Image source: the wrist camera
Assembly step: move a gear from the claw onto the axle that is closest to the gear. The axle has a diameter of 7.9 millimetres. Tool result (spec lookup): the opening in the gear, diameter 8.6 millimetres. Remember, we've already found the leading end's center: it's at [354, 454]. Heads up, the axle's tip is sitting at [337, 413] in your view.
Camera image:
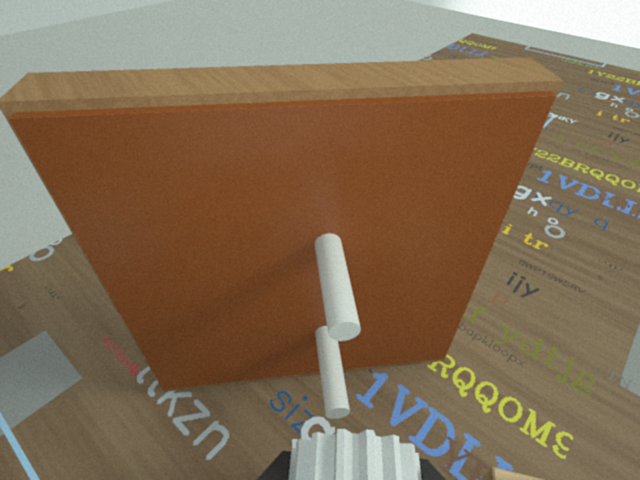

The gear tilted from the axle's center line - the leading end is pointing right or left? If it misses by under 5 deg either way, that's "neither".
Right
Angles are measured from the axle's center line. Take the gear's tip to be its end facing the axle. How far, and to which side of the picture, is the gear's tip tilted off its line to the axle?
10° to the right
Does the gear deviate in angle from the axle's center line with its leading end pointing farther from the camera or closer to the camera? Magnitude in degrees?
Farther, 1 deg
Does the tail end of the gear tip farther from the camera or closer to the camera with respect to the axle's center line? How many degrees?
Closer, 1 deg
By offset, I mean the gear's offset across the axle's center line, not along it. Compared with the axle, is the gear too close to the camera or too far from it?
Too far
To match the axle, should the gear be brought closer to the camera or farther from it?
Closer
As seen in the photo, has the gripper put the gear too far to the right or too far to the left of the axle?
It has put it too far to the right.
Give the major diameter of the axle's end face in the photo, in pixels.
24 px
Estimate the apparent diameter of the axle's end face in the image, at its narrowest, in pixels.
10 px
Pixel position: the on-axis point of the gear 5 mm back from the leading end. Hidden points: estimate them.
[354, 472]
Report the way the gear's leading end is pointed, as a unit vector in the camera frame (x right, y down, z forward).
[0.05, -0.69, 0.72]
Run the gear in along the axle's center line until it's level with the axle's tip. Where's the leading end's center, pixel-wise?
[348, 416]
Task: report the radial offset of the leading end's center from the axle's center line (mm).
4.8 mm
